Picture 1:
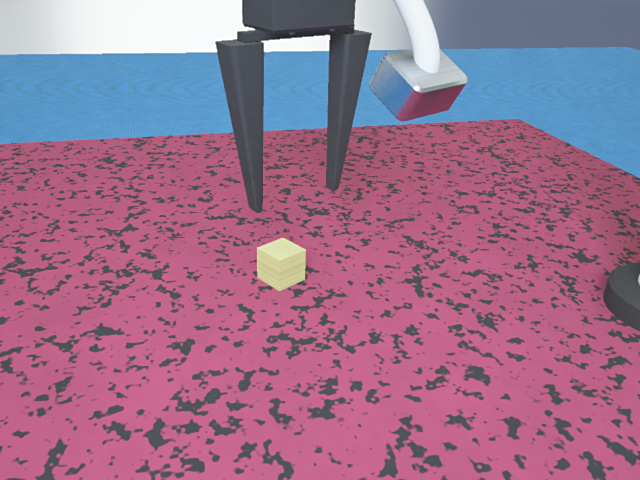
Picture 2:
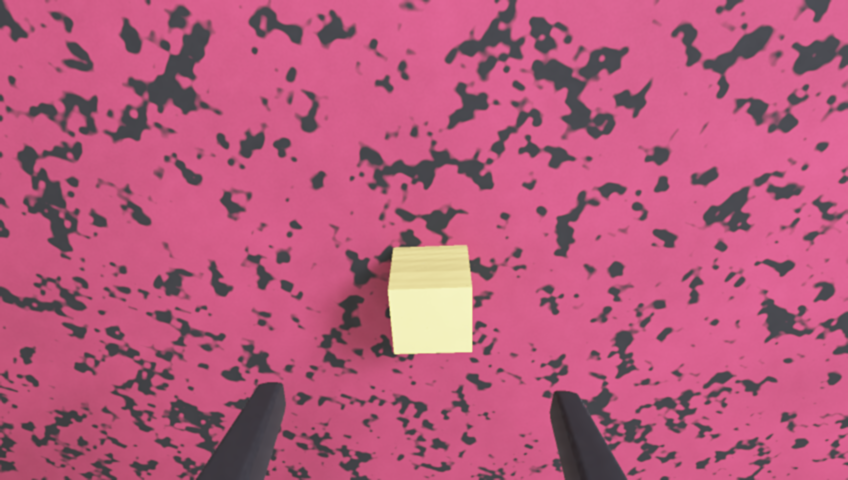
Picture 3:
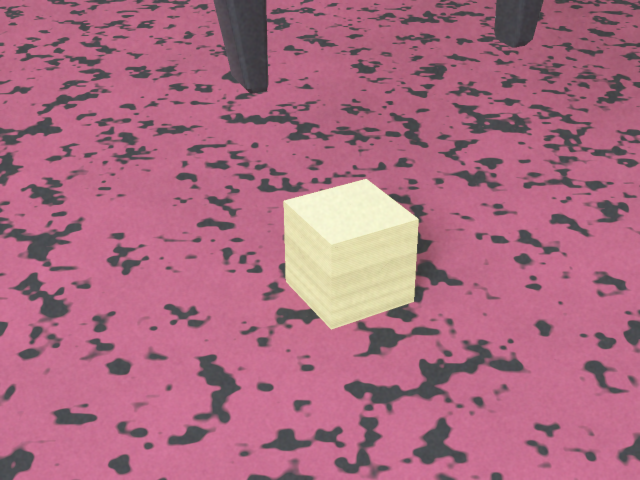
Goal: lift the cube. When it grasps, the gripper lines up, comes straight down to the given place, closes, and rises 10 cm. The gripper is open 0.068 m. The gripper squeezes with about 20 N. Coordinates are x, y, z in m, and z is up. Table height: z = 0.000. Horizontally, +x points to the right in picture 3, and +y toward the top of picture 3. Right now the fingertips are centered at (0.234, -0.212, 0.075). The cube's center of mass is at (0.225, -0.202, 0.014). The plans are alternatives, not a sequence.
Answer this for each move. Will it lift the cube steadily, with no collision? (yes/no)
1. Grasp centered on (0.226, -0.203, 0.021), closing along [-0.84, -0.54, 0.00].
yes
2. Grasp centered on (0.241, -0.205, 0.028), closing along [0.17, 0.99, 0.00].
no
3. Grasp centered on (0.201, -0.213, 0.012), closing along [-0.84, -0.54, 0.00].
no
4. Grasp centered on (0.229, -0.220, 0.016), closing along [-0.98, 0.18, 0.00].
no
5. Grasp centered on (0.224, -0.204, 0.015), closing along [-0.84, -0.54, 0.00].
yes
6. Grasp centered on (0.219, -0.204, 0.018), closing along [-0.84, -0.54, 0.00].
yes
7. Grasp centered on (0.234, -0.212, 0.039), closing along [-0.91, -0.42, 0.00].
no
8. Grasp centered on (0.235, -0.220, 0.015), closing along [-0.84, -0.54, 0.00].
no
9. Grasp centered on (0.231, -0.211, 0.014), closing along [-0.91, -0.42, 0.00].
yes
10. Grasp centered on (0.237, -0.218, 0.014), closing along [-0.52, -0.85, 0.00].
no
